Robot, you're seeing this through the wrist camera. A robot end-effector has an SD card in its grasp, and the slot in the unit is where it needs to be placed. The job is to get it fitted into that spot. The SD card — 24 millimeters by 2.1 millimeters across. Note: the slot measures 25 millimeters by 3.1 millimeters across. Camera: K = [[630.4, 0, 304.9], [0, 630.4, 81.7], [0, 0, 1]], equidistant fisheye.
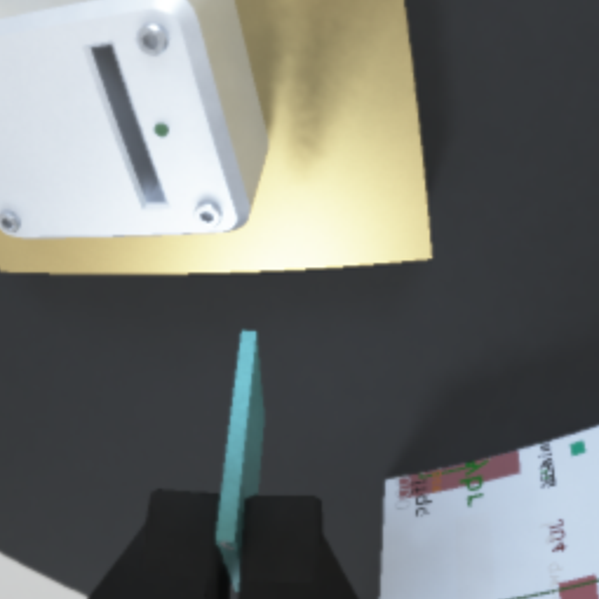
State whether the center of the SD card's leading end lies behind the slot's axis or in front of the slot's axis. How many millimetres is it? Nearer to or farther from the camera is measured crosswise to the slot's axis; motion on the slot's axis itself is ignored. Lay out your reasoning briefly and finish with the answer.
Leading end at (254, 376), slot at (127, 132)
Gap along the axis ≈ 9.2 mm
Pushed straight in, it lands at (263, 333)
Its miss has a component of 141.9 px away from the viewer
Scale that way ≈ 4.72 px/mm
Offset = 141.9 / 4.72 = 30.1 mm
Final answer: behind, 30.1 mm
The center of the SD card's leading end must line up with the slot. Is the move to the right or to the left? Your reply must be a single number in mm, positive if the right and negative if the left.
-28.8
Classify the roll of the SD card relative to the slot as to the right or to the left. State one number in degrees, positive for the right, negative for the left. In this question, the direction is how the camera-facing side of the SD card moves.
+11
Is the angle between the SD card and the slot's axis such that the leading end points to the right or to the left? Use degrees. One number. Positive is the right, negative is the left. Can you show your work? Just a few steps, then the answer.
Leading end at (254, 376)
30 mm back along its center line: (236, 556)
If it were straight, that would be at (217, 552)
The difference has a component of 18.9 px to the right
At about 7.79 px/mm, that's 18.9 / 7.79 = 2.4 mm
Its back end leans asin(2.4 / 30) = 5° that way, so its leading end points to the left
Final answer: -5
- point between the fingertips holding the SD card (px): (239, 517)
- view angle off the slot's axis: 39 degrees
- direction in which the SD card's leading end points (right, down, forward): [0.03, -0.48, 0.88]
